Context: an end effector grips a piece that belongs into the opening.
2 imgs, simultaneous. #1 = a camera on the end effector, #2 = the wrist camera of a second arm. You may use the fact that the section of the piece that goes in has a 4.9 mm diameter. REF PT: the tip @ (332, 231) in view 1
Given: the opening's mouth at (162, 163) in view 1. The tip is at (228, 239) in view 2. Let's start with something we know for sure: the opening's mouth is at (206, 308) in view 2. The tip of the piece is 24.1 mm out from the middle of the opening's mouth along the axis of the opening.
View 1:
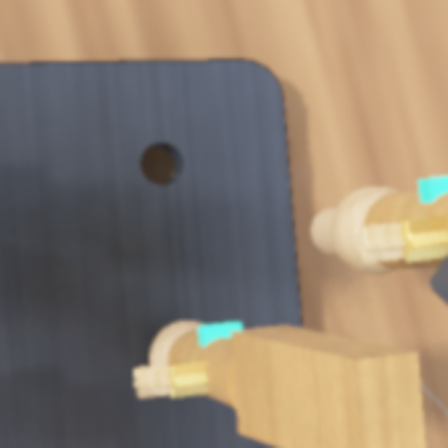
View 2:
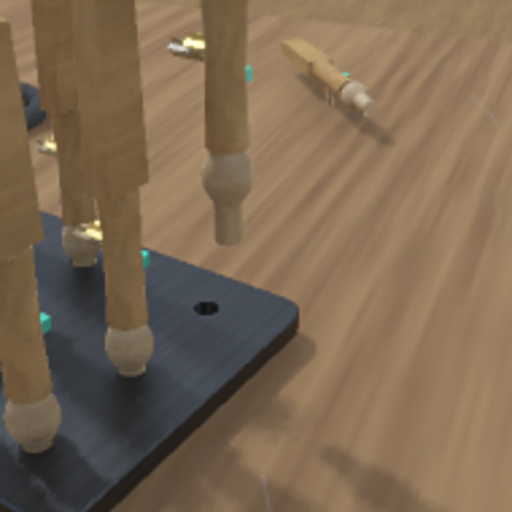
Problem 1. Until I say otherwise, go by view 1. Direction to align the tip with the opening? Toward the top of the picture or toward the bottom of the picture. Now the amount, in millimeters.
8.9 mm up
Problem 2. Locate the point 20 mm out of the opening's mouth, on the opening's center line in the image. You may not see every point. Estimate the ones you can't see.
(201, 146)
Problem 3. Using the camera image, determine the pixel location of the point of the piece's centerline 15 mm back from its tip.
(388, 230)
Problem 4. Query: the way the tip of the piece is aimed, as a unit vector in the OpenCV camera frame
[-0.40, 0.01, 0.92]
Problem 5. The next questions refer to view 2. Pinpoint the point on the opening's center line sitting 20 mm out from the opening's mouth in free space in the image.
(205, 219)
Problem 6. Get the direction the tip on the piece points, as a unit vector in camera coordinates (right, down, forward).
[0.01, 0.84, 0.54]
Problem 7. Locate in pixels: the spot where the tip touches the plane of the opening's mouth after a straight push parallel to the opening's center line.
(228, 353)
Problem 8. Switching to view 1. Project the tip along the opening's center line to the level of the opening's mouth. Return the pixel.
(265, 238)
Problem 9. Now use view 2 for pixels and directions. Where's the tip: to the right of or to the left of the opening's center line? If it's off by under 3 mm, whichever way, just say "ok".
right
